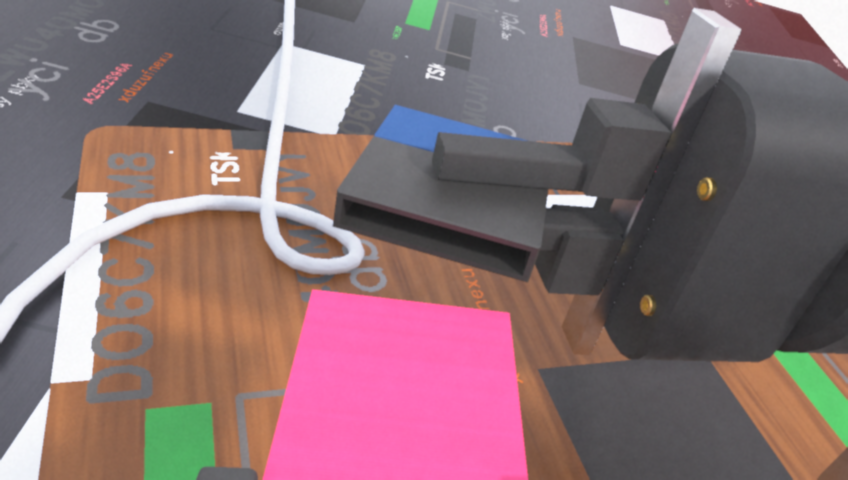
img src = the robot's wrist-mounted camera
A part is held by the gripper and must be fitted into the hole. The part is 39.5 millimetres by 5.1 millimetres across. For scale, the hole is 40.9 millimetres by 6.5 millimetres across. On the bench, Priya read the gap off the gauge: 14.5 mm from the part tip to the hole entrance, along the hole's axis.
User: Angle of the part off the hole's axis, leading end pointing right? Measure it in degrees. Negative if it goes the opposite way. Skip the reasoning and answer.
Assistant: -11.0

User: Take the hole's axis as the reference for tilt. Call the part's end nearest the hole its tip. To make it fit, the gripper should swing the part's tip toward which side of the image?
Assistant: Right

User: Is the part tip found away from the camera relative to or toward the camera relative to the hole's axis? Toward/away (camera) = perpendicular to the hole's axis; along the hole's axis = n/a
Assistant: away

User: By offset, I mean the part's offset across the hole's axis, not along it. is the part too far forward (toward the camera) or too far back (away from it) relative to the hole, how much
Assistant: too far back, 8.6 mm

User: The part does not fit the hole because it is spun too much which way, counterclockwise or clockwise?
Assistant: counterclockwise
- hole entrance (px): (433, 237)
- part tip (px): (410, 310)
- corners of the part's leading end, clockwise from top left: (312, 288), (509, 312), (504, 330), (311, 308)
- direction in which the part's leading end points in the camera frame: [0.03, -0.58, 0.82]
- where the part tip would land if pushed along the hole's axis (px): (425, 269)
